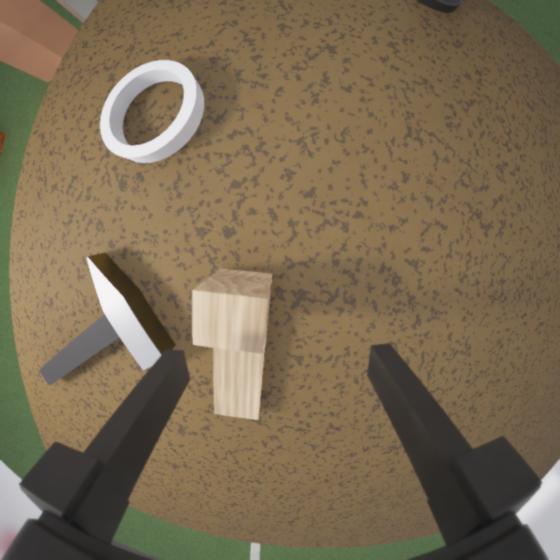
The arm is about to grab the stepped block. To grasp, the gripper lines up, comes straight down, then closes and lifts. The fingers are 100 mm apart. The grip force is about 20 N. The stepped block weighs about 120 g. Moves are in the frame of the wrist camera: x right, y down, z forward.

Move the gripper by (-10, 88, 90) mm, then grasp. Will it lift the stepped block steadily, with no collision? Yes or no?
No
